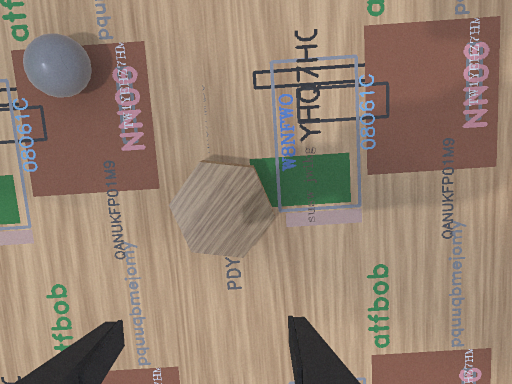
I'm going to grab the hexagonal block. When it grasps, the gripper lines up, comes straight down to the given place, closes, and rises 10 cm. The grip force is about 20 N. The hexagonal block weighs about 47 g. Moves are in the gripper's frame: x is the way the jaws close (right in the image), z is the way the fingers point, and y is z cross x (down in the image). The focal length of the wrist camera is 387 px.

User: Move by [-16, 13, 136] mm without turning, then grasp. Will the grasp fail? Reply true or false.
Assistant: true

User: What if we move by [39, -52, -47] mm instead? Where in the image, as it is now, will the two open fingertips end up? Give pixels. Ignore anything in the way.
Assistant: [189, 243] and [436, 237]
